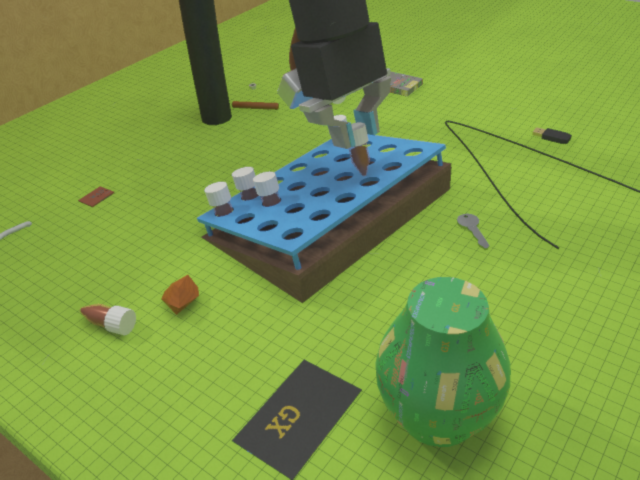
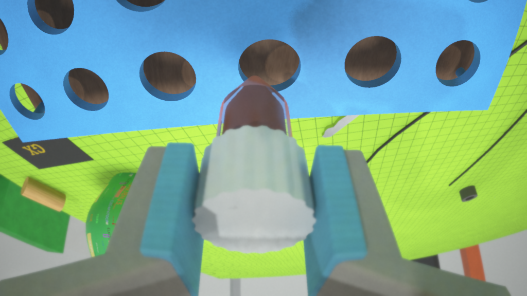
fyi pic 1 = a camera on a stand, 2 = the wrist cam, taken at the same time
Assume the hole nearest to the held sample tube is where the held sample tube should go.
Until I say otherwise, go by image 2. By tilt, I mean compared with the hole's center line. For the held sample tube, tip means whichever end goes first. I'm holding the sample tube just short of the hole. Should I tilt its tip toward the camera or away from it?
Toward the camera.
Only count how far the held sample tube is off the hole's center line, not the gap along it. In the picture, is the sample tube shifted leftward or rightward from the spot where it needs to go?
It's shifted leftward.
